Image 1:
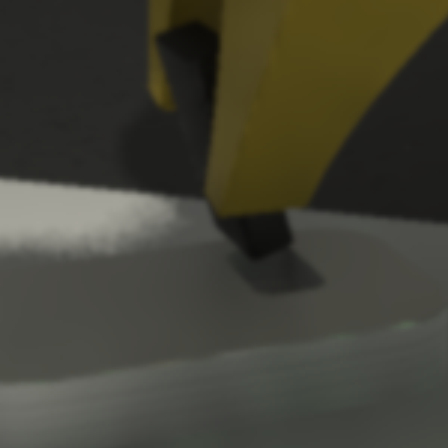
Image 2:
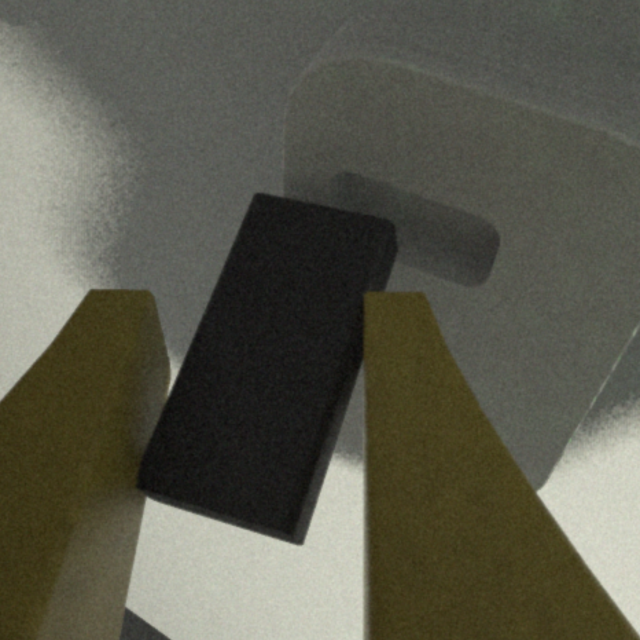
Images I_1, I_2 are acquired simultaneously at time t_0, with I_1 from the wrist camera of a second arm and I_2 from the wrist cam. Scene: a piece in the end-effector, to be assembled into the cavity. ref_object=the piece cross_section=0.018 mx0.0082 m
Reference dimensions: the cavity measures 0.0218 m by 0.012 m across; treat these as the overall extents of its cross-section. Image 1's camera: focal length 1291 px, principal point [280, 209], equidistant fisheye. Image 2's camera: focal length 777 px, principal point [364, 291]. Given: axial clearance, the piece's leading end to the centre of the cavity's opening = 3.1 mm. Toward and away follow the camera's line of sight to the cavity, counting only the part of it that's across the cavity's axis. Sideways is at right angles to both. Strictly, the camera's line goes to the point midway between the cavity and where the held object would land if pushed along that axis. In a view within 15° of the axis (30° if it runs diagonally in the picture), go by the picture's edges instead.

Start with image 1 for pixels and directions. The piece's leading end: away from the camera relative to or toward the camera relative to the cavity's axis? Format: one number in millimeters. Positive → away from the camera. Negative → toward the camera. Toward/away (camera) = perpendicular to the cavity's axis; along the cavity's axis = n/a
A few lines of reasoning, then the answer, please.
Image 1: tip at [253, 233], cavity at [274, 269]
Image 2: tip at [326, 222], cavity at [409, 230]
Let g be the gap along the axis, d the offset away from image 1's camera, and s the offset to the right in image 1
s ≈ -3.2 mm
In image 1 it looks 6.1 mm out along the axis: 0.94 g + 0.35 d = 6.1
In image 2 it looks -9.3 mm across the axis (right is positive): -1.0 d + 0.08 s = -9.3
Solving: g = 3.1 mm, d = 9.0 mm
So: 9.0
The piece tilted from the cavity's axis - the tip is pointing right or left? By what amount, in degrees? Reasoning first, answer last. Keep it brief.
Tip at [253, 233]
30 mm back along its center line: [203, 75]
If it were straight, that would be at [247, 58]
The difference has a component of 43.7 px left
At about 6.24 px/mm, that's 43.7 / 6.24 = 7.0 mm
Its back end leans asin(7.0 / 30) = 13° that way, so its tip points right
So: 13° right
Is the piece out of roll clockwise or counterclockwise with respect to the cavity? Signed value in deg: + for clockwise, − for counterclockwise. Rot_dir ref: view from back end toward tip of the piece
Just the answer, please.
-6
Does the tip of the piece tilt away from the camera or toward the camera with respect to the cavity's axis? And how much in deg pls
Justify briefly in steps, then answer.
If it were straight, the piece would be seen about 71° from end-on
It's seen about 61° from end-on
Its back end leans 71 - 61 = 10° toward the camera, so its tip points away from the camera
So: 10° away
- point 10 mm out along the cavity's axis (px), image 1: [272, 210]
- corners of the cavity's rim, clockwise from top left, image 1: [220, 252], [287, 243], [332, 286], [258, 297]
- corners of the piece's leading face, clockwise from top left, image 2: [251, 189], [395, 219], [399, 254], [265, 225]
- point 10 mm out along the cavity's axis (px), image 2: [378, 286]
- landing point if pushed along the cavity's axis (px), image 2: [337, 206]
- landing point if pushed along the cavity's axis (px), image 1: [254, 250]
